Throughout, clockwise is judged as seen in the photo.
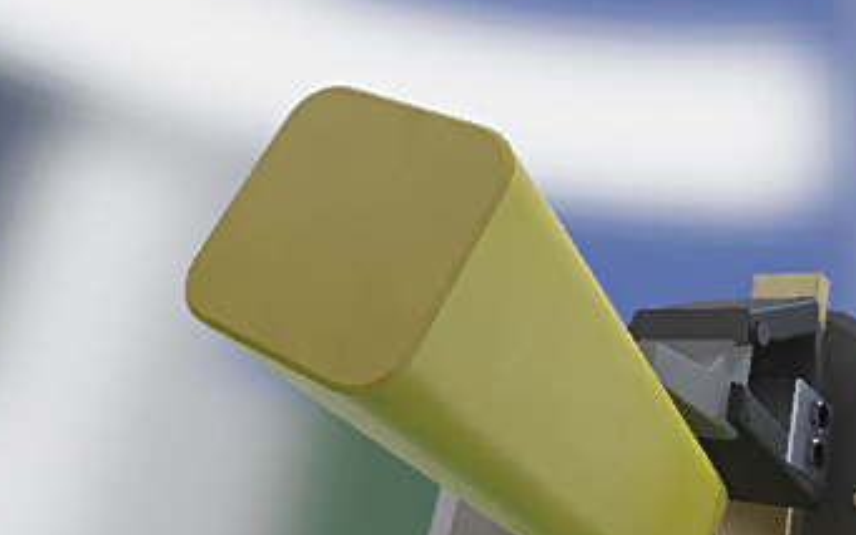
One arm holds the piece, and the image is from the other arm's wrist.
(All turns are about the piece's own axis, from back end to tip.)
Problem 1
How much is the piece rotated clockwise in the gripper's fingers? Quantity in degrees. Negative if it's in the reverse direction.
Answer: 14
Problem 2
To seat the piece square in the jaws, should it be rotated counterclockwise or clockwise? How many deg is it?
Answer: 14° counterclockwise
